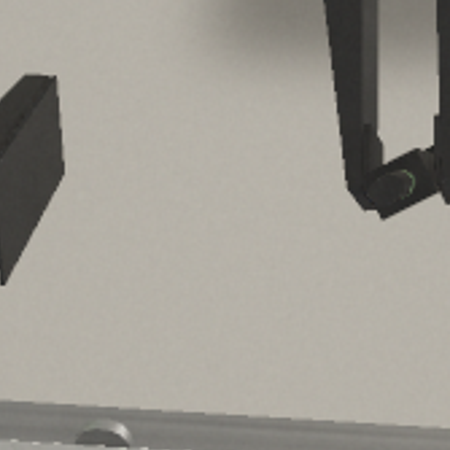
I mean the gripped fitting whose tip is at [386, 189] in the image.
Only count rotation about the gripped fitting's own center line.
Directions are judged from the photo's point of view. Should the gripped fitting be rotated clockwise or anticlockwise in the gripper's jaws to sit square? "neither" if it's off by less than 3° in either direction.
Clockwise
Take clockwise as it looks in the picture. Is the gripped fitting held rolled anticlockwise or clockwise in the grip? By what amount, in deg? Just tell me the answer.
21° anticlockwise
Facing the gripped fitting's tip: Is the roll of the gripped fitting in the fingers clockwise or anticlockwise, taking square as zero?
Anticlockwise
